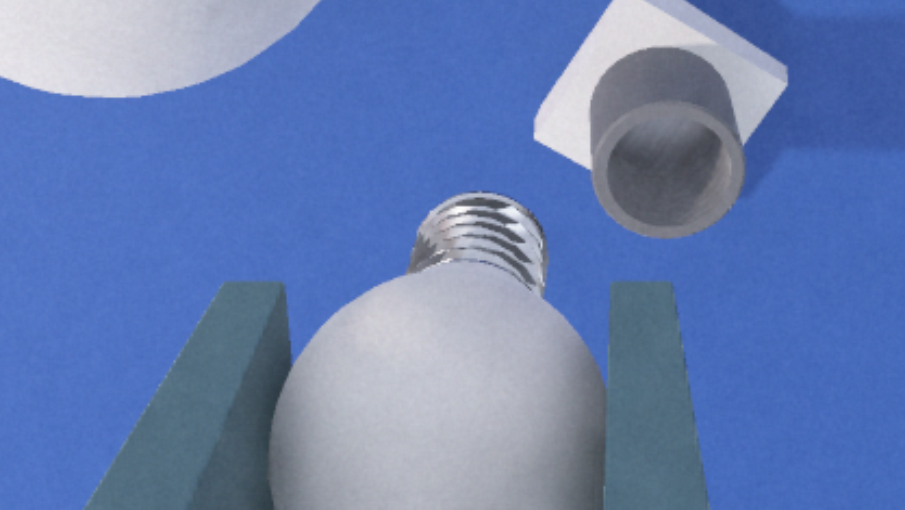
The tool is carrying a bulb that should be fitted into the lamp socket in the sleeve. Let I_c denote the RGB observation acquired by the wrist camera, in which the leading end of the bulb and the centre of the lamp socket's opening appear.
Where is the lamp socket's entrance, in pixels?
(669, 172)

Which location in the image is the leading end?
(482, 246)

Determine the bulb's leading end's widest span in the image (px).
130

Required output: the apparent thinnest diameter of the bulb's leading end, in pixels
113

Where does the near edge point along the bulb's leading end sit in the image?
(480, 189)

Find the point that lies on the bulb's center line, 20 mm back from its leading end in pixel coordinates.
(460, 364)

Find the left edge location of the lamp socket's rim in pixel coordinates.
(606, 174)

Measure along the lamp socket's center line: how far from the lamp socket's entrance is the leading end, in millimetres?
24 mm

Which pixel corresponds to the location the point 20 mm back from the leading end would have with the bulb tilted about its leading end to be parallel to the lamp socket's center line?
(470, 366)

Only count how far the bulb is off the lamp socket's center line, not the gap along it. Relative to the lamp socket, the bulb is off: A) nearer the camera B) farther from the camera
A

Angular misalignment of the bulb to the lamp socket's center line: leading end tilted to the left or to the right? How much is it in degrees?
3° right

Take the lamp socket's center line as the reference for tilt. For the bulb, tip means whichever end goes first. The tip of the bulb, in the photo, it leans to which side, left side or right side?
right
